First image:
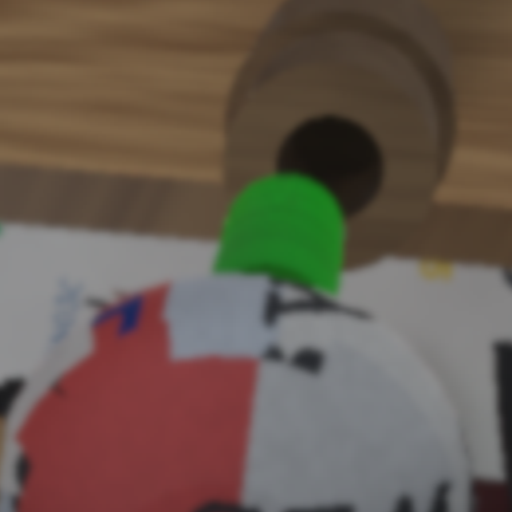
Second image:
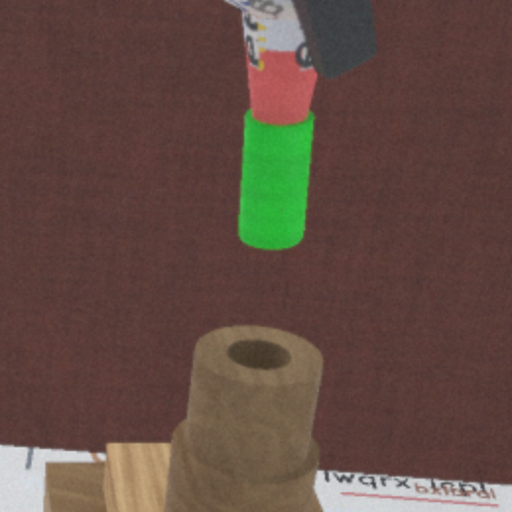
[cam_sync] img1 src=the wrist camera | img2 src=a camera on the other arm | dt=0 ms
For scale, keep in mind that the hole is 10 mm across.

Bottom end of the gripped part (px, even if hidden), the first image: (285, 228)
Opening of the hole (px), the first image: (329, 168)
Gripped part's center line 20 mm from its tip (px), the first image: (264, 340)
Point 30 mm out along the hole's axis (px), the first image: (303, 277)
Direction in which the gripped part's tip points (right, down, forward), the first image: [0.00, -0.15, 0.99]
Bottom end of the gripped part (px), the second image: (270, 236)
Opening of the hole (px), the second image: (258, 354)
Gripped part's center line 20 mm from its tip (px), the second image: (280, 103)
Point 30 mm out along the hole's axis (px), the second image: (286, 166)
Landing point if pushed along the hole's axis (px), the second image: (254, 347)
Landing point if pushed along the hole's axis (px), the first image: (303, 168)
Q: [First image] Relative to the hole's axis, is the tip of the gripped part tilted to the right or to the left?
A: Left
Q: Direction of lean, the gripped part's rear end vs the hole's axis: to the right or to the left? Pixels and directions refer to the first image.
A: Right
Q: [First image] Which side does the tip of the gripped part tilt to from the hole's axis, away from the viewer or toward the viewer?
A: Toward
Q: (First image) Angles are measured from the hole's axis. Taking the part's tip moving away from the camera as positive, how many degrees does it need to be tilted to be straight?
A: 3.9°
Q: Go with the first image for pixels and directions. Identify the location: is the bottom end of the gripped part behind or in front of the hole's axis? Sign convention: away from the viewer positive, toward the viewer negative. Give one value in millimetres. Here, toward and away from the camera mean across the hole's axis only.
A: 0.6
